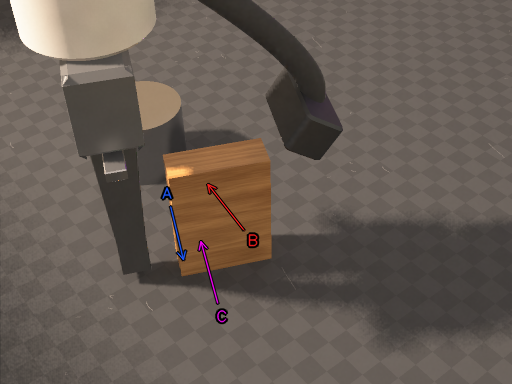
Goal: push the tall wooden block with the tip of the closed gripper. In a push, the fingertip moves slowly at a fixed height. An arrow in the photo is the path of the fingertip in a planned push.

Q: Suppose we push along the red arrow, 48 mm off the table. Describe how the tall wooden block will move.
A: It starts to tip over.
